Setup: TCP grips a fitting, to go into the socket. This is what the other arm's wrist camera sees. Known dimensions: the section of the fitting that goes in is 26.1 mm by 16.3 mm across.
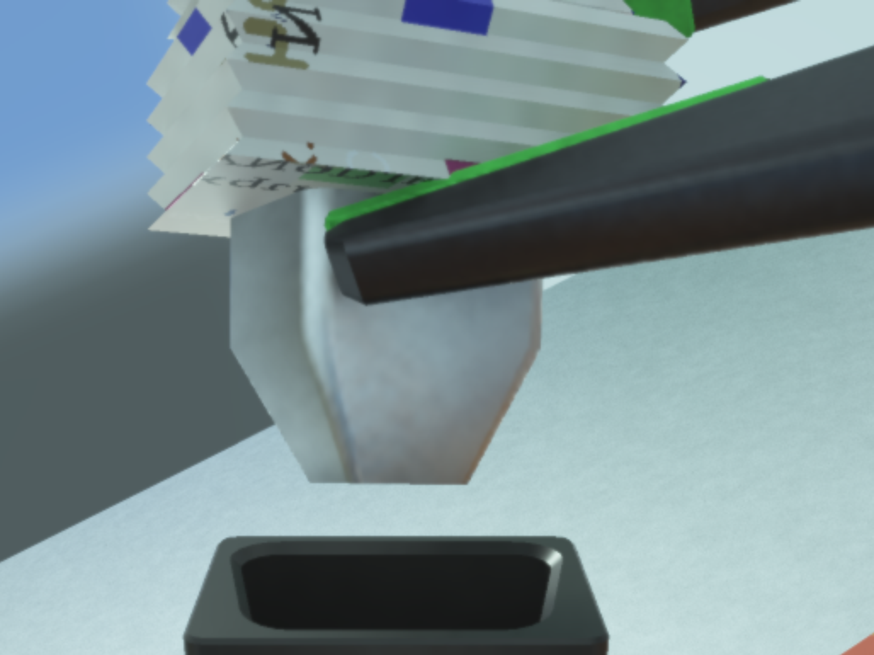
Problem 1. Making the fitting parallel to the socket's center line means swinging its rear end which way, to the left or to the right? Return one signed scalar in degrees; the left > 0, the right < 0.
1
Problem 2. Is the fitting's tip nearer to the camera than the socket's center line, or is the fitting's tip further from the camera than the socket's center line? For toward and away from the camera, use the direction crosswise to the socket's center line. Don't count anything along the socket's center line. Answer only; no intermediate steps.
further
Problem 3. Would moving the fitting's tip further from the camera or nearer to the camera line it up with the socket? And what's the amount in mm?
2.2 mm nearer
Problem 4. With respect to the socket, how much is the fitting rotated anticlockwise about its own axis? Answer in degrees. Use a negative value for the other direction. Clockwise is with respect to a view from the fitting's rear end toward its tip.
22
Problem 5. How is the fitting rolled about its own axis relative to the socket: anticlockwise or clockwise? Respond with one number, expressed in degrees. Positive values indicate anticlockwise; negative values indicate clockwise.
22
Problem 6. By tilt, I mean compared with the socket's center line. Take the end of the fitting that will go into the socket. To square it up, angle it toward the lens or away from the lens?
Away from the lens
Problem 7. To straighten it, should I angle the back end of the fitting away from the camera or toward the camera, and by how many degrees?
Toward the camera, 17 degrees
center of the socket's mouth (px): x=396, y=582
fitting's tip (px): x=394, y=484
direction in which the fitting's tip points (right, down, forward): [-0.01, 0.99, 0.10]
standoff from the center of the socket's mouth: 8.3 mm
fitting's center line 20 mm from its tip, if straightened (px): x=394, y=247
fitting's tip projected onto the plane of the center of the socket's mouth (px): x=394, y=573
